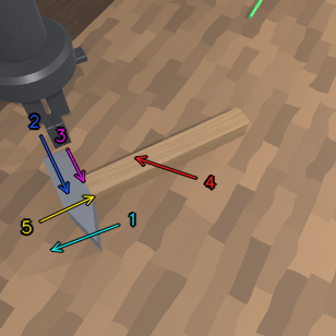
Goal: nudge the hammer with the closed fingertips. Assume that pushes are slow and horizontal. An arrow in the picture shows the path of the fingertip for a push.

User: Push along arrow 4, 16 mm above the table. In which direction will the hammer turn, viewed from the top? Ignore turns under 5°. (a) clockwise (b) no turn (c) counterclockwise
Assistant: c
